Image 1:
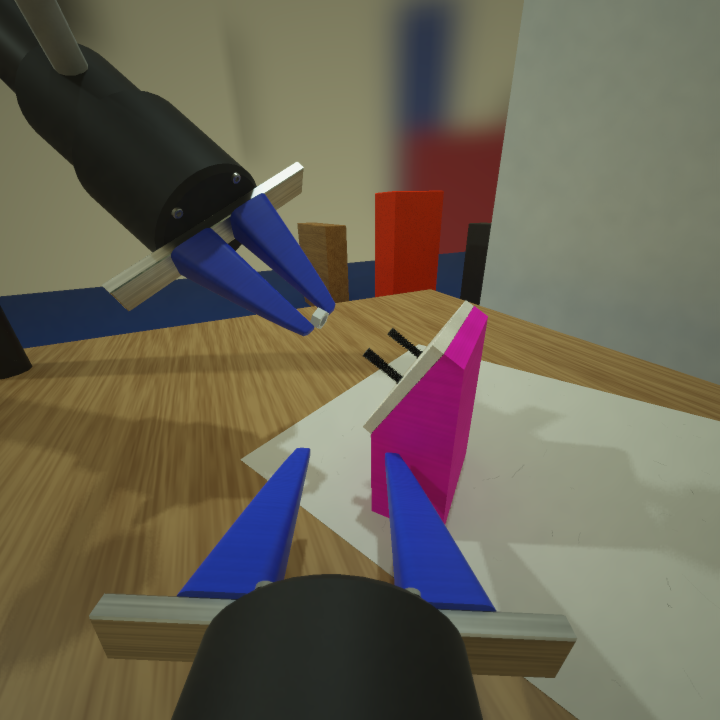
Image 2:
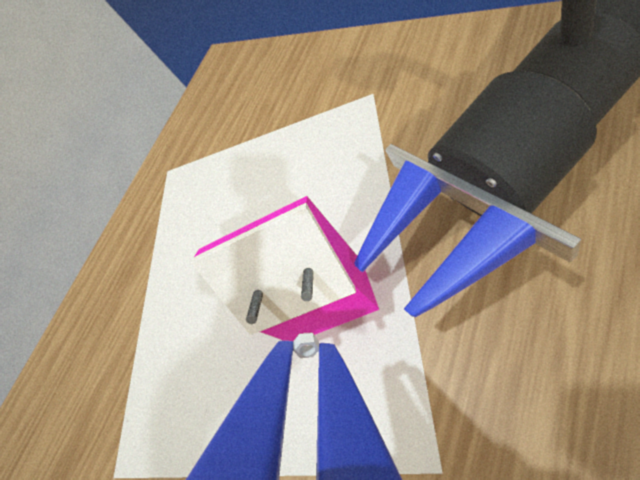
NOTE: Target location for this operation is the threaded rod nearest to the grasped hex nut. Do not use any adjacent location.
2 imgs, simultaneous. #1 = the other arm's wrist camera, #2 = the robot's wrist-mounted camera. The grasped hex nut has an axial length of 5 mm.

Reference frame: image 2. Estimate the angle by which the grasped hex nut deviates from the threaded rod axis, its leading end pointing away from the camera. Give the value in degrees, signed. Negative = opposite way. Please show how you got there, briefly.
If it were straight, the grasped hex nut would be seen about 44° from end-on
It's seen about 49° from end-on
Its back end leans 49 - 44 = 5° further from the camera, so its leading end points nearer to the camera
Final answer: -5
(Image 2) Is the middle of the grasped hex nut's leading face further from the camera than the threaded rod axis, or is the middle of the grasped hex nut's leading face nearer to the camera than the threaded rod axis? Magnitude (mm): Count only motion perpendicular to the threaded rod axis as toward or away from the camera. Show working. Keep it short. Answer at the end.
Image 2: leading end at [305, 340], threaded rod at [306, 297]
Image 1: leading end at [323, 320], threaded rod at [365, 351]
Let g be the gap along the axis, d the offset away from image 2's camera, and s the offset to the right in image 2
s ≈ 0.8 mm
In image 2 it looks 18.5 mm out along the axis: 0.61 g + 0.79 d = 18.5
In image 1 it looks 27.5 mm out along the axis: 0.99 g - 0.11 d + 0.05 s = 27.5
Solving: g = 27.9 mm, d = 1.8 mm
Final answer: 1.8 mm further
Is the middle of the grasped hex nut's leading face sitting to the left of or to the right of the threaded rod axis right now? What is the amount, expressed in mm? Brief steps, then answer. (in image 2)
Leading end at [305, 340], threaded rod at [306, 297]
Gap along the axis ≈ 27.9 mm
Pushed straight on, it lands at [308, 300]
Its miss has a component of 1.7 px to the right
Scale that way ≈ 2.01 px/mm
Offset = 1.7 / 2.01 = 0.8 mm
Final answer: 0.8 mm right
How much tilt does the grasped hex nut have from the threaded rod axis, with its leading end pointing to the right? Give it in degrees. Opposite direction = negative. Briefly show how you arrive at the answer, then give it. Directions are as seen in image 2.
Leading end at [305, 340]
10 mm back along its center line: [308, 359]
If it were straight, that would be at [304, 358]
The difference has a component of 3.8 px to the right
At about 2.46 px/mm, that's 3.8 / 2.46 = 1.5 mm
Its back end leans asin(1.5 / 10) = 9° that way, so its leading end points to the left
Final answer: -9
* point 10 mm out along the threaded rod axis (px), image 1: [351, 339]
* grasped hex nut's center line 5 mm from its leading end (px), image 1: [315, 316]
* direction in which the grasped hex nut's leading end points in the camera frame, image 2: [-0.14, -0.54, 0.83]
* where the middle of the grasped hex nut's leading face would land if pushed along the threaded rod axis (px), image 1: [364, 354]
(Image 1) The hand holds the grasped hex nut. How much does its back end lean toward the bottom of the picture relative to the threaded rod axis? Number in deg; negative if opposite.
+10
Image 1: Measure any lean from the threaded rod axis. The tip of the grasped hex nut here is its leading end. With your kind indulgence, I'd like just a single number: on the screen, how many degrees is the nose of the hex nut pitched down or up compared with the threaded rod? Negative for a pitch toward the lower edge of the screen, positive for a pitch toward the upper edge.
+10°
